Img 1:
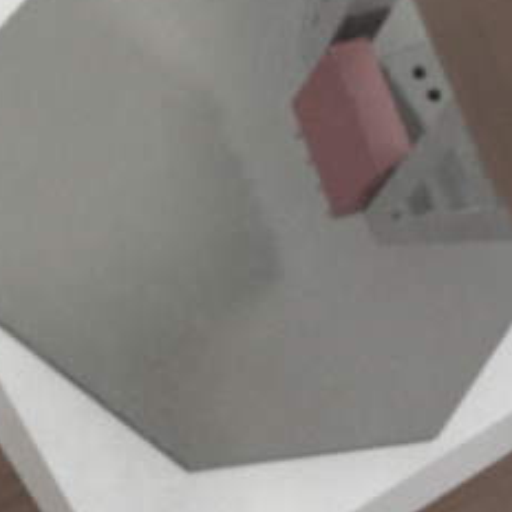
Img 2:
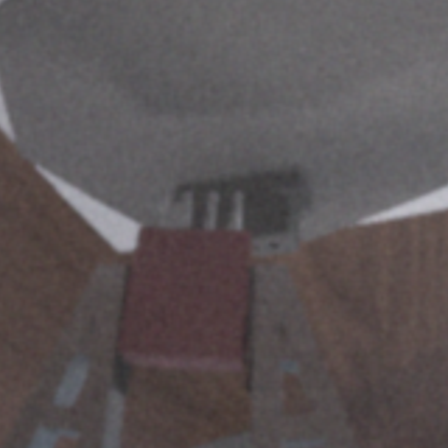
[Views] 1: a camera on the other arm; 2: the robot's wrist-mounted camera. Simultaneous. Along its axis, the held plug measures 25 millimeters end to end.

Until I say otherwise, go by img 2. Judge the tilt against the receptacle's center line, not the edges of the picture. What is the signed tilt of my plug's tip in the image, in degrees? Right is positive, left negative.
2.4°
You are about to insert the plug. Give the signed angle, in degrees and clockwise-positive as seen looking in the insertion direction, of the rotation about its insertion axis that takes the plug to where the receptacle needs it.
-11.2°
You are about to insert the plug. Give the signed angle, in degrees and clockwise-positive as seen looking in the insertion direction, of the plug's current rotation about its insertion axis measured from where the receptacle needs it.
+11.2°
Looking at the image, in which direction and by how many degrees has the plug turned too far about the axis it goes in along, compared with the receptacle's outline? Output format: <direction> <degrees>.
clockwise 11.2
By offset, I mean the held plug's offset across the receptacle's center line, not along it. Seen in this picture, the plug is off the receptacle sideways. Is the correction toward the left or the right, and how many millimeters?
Toward the right, 6.7 mm
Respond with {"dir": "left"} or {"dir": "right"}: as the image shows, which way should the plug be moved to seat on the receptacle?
{"dir": "right"}
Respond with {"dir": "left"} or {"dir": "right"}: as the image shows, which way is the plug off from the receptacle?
{"dir": "left"}
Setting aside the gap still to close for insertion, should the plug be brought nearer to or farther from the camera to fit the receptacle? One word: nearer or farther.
farther
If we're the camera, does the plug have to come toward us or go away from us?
away from us
